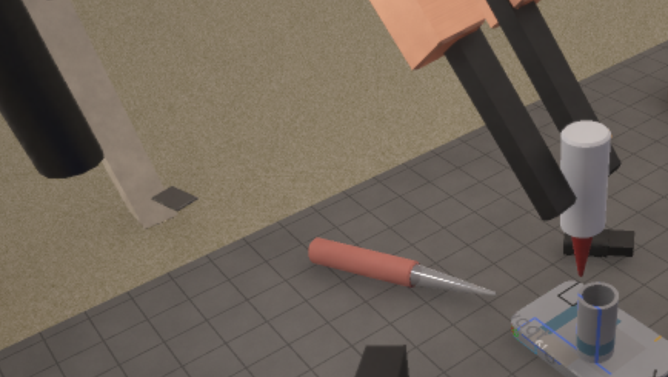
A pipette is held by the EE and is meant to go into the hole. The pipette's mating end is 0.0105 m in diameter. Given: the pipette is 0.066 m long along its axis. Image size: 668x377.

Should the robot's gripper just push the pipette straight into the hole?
No. Shift the pipette 0.0080 m right and 0.0055 m toward the camera. Then guide it straight in.
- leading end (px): [580, 275]
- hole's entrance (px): [598, 295]
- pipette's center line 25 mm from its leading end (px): [582, 227]
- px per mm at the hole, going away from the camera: 1.5
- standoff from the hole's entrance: 0.0064 m
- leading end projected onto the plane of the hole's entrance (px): [580, 286]
